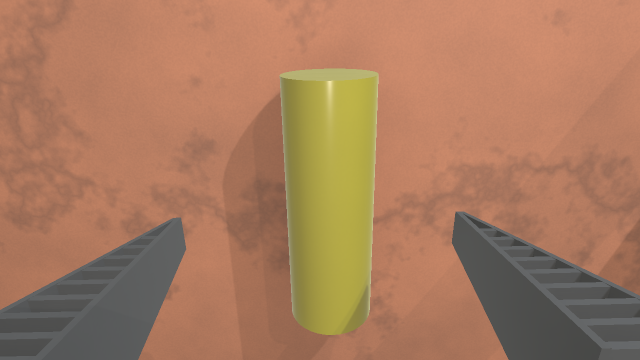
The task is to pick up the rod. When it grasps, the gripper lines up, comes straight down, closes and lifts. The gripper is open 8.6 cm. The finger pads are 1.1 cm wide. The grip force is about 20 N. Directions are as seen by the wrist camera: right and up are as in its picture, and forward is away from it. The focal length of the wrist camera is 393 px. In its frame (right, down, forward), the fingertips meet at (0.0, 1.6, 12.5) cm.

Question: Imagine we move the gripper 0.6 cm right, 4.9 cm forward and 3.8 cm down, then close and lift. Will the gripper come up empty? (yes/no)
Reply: no

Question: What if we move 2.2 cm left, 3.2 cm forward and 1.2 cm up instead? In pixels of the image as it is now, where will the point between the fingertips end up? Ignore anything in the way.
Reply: (263, 189)

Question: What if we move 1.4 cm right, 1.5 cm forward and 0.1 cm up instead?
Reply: (357, 222)
